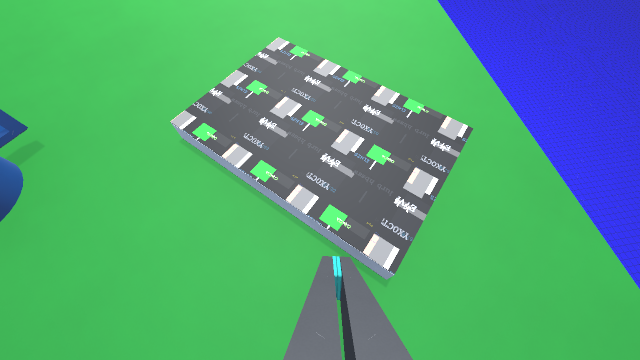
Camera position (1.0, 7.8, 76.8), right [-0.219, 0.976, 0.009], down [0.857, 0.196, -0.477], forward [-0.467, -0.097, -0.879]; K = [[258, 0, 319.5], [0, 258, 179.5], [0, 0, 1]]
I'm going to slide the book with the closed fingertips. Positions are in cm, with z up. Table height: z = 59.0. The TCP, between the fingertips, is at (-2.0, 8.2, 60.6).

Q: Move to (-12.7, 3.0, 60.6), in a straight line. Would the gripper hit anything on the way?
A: Yes

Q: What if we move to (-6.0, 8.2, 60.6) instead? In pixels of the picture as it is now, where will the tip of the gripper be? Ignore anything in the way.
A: (346, 207)

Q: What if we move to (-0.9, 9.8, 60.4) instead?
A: (359, 292)

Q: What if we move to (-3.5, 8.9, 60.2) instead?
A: (350, 246)

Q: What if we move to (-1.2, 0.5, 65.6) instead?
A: (170, 225)

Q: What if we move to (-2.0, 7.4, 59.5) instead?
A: (321, 267)
